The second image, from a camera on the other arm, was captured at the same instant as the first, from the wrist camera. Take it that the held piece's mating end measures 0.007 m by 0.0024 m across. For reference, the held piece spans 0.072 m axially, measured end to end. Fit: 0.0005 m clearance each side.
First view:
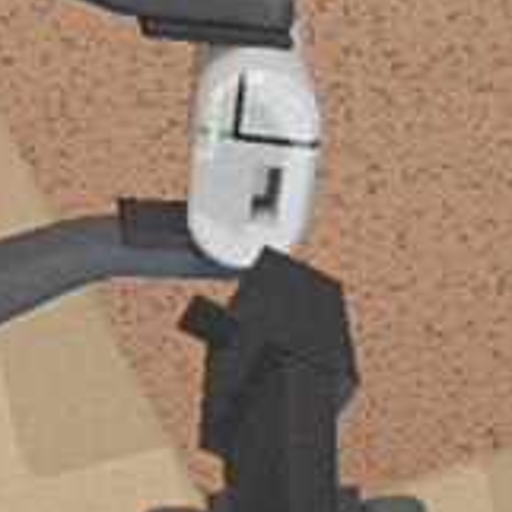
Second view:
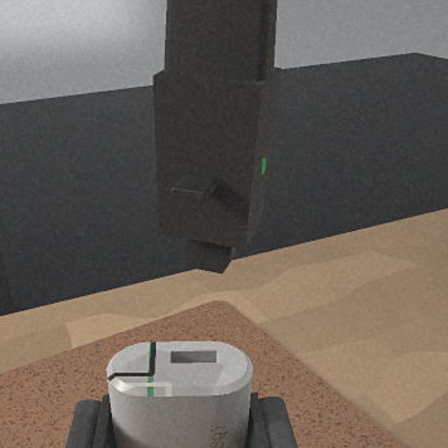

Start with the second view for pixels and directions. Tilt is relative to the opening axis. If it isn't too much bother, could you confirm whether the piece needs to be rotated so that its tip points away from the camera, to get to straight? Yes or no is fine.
No
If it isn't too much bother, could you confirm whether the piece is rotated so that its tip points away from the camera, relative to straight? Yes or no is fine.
Yes
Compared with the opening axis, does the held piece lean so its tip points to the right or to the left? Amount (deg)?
1° left
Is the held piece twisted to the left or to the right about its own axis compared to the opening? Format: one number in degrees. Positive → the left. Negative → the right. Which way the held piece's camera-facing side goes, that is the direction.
+22
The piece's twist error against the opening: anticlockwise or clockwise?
The twist error is clockwise.
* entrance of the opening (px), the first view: [266, 198]
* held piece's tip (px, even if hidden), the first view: [271, 279]
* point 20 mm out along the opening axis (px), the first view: [276, 272]
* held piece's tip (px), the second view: [209, 268]
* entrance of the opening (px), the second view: [194, 356]
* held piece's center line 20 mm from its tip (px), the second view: [215, 135]
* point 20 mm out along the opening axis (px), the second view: [194, 251]
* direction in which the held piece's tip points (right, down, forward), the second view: [0.00, 0.78, 0.63]
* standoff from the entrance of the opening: 17.1 mm
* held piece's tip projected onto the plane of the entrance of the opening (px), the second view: [207, 355]
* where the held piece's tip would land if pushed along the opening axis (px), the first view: [264, 215]
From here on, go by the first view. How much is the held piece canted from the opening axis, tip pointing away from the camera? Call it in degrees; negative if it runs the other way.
-1
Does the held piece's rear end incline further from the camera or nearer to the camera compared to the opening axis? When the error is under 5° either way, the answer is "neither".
neither
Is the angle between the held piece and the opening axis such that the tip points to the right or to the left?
right
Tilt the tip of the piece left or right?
Left
